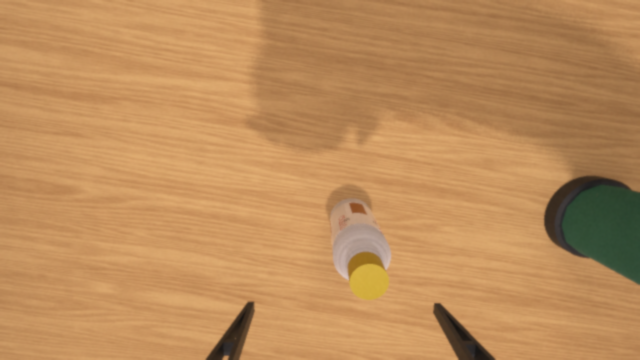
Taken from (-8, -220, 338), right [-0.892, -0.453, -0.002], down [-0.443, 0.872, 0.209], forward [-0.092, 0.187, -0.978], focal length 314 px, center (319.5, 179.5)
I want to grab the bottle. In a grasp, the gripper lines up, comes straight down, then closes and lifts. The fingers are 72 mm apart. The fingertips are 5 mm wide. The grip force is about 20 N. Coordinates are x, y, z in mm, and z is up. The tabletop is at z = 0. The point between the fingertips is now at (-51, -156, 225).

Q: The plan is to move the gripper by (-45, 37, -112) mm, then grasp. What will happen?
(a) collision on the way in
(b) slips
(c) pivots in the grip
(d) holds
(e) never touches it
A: b
